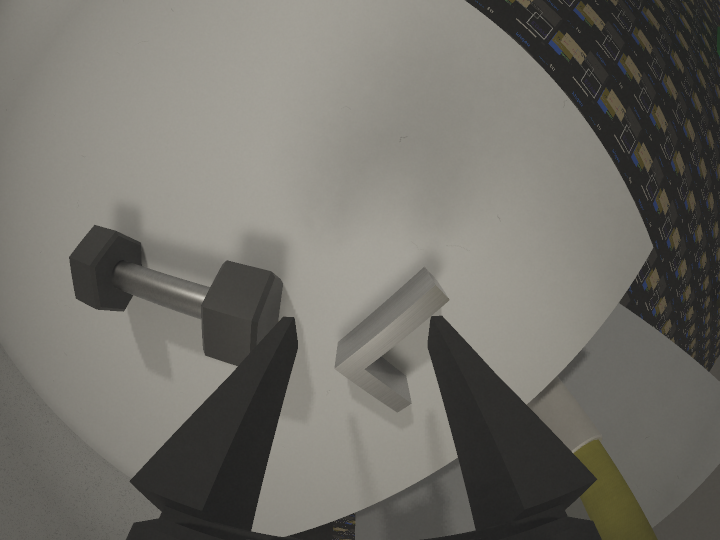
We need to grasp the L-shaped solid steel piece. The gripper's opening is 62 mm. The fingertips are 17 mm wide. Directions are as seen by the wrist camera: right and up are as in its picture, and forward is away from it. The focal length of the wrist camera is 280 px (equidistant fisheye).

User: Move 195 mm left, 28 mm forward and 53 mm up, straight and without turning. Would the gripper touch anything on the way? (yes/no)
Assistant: yes
